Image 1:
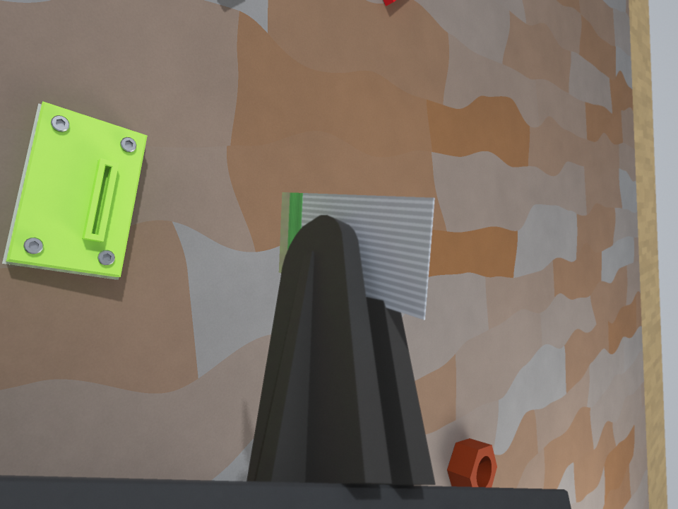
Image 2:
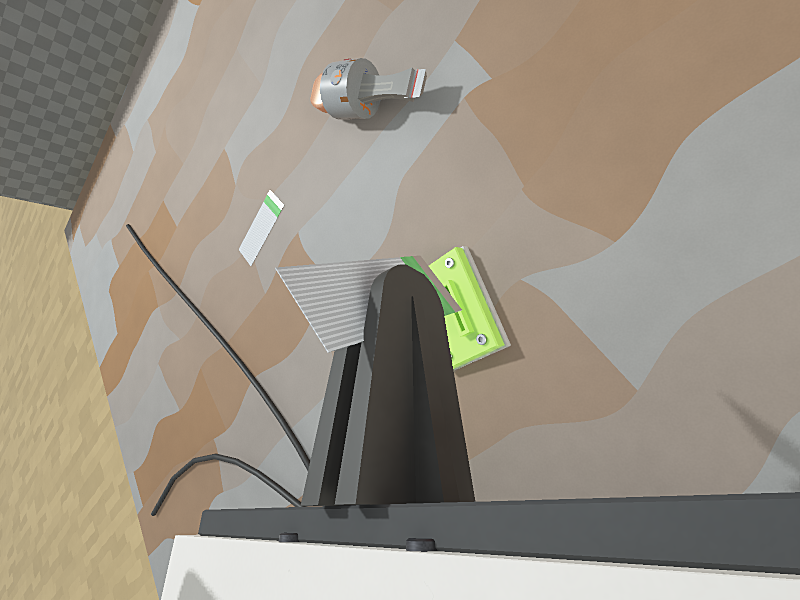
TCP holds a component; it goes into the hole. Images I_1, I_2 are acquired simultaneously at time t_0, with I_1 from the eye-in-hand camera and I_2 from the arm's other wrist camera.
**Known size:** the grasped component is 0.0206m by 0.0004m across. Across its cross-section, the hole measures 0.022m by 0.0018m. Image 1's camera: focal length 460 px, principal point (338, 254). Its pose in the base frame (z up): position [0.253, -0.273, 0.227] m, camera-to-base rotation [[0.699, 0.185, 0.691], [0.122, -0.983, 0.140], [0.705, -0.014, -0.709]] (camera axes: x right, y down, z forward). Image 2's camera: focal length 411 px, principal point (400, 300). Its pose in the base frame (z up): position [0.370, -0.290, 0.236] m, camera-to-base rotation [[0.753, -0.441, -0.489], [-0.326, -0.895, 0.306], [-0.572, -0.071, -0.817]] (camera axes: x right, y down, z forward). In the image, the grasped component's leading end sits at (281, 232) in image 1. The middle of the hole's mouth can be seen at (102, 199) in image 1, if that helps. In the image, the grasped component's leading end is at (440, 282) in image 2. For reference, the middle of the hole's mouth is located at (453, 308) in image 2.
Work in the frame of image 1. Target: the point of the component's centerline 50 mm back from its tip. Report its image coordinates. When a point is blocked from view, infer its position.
(423, 258)
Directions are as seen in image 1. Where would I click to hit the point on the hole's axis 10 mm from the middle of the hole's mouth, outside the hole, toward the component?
(109, 195)
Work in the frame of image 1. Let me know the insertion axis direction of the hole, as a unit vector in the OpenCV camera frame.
[-0.61, 0.04, 0.79]
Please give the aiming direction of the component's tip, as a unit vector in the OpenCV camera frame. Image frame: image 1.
[-0.59, -0.13, 0.80]
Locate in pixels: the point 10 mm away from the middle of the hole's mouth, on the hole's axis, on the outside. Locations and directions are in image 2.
(440, 307)
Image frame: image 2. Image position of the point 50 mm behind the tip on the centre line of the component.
(305, 307)
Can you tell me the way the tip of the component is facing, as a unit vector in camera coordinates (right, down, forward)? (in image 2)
[0.60, -0.13, 0.79]
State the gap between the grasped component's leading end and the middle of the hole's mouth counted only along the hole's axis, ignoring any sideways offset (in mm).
56.2 mm
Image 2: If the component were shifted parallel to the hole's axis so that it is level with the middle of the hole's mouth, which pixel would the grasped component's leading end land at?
(524, 289)
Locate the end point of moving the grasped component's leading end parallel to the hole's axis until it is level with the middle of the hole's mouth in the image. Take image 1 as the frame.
(199, 244)
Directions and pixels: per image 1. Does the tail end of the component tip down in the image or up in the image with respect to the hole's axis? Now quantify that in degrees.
Down, 8.2°
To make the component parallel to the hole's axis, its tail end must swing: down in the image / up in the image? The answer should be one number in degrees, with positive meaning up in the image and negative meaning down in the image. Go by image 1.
8.2
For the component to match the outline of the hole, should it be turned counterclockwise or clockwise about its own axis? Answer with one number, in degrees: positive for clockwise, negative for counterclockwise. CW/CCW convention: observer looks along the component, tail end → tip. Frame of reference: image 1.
11.8
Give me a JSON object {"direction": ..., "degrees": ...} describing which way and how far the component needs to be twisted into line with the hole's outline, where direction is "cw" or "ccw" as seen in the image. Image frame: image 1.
{"direction": "cw", "degrees": 11.8}
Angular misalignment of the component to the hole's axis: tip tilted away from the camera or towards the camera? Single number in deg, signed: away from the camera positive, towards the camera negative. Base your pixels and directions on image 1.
4.8
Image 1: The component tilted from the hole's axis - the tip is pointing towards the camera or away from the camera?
Away
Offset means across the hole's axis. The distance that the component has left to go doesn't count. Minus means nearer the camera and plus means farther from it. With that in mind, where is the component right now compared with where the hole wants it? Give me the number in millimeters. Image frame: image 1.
+24.6 mm
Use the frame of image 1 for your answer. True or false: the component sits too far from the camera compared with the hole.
True
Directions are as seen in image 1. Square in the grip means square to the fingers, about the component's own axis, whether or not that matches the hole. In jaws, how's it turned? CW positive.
-19.0°
